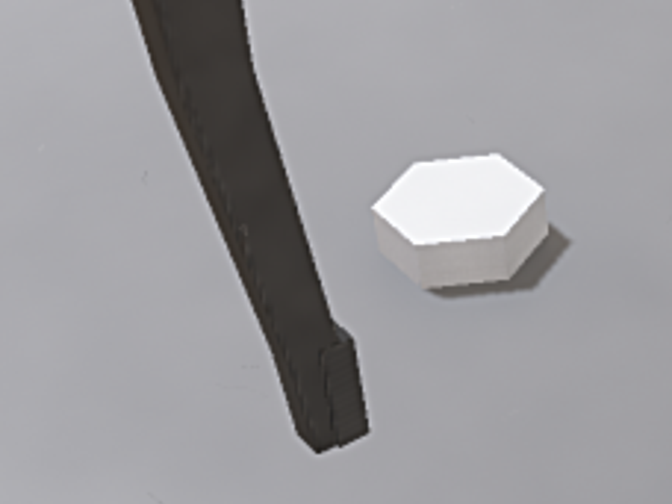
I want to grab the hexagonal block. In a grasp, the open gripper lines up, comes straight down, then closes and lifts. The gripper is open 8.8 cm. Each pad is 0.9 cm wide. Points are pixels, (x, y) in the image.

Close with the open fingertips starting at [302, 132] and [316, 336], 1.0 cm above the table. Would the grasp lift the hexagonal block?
No
